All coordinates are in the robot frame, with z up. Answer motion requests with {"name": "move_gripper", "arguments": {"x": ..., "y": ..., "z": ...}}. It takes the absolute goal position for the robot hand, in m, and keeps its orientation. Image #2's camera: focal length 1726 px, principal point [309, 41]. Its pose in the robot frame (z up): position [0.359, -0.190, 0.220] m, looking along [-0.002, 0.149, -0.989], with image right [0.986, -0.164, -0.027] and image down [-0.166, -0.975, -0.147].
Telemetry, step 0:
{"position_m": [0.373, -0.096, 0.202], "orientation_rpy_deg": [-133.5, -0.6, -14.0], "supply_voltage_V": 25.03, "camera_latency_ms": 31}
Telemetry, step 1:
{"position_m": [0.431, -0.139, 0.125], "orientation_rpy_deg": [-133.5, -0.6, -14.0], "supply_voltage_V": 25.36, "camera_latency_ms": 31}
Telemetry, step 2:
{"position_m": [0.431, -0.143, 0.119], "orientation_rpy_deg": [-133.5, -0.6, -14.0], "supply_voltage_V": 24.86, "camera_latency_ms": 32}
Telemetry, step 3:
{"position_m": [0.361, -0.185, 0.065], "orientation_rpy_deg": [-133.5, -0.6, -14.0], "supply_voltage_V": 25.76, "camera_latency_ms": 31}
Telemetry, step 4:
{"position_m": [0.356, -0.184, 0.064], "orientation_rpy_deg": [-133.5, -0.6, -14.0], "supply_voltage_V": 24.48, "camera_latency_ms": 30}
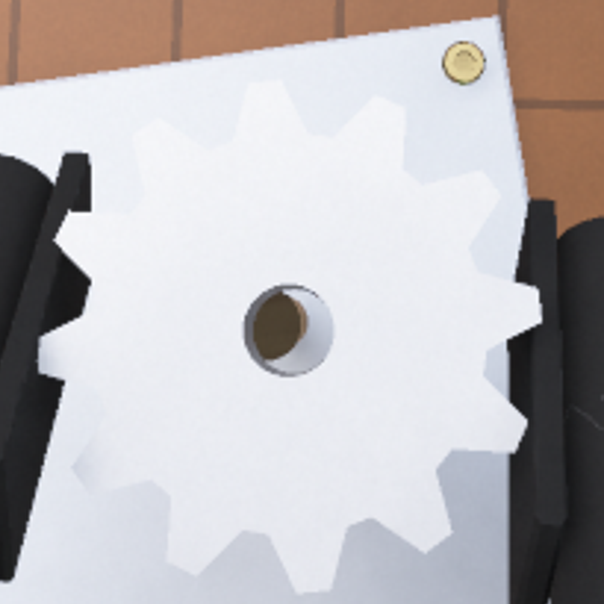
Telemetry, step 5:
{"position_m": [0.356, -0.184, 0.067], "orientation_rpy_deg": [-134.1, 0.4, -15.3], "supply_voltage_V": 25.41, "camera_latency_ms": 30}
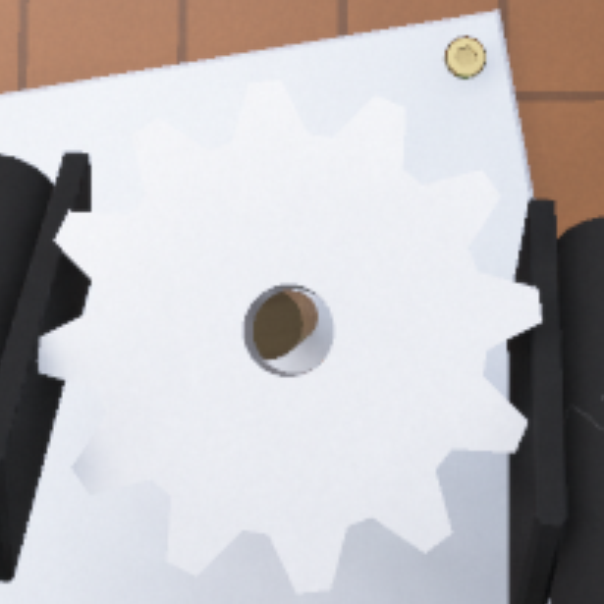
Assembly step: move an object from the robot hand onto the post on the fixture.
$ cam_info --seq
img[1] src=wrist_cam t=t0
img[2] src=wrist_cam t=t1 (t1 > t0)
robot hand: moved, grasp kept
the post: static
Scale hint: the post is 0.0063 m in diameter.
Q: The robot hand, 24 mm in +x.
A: {"name": "move_gripper", "arguments": {"x": 0.380, "y": -0.184, "z": 0.067}}
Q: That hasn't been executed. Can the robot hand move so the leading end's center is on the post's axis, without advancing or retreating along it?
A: {"name": "move_gripper", "arguments": {"x": 0.354, "y": -0.183, "z": 0.067}}
